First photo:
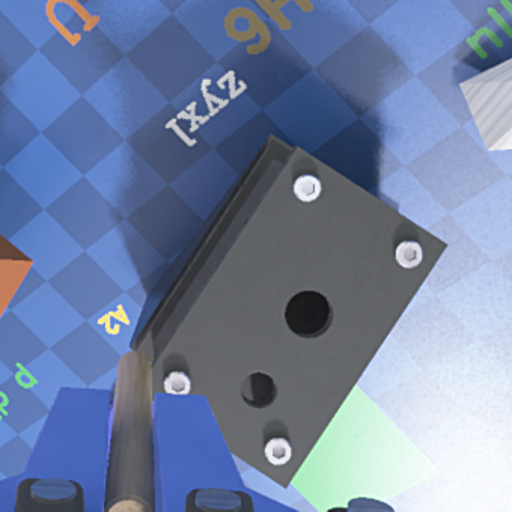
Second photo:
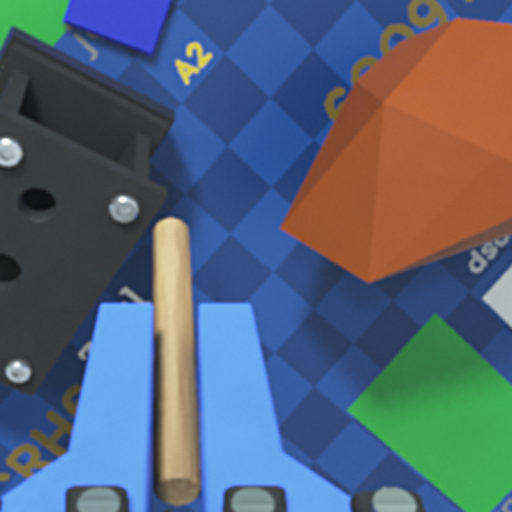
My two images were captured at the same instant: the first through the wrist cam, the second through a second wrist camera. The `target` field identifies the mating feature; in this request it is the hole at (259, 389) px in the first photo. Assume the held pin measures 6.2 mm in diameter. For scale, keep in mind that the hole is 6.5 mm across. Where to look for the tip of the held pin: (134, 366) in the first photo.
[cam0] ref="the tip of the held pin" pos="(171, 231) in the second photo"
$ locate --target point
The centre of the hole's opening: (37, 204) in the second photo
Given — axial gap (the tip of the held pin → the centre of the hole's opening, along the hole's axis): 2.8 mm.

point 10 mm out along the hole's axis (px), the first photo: (267, 409)
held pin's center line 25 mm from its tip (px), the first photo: (132, 416)
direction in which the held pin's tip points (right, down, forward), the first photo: [0.05, 0.00, 1.00]
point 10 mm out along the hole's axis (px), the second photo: (30, 236)
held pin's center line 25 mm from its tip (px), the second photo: (173, 322)
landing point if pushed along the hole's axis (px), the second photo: (171, 223)
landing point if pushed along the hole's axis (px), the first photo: (134, 362)

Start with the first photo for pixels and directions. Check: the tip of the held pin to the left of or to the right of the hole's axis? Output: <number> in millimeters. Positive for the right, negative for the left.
-21.5

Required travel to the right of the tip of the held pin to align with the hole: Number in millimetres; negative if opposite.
+21.5

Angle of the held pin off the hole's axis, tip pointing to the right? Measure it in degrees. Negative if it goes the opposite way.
+1

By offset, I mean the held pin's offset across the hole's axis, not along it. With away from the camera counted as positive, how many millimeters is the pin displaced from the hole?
-10.4 mm

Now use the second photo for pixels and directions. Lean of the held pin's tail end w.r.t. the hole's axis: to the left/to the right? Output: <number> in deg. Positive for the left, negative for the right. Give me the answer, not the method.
-1
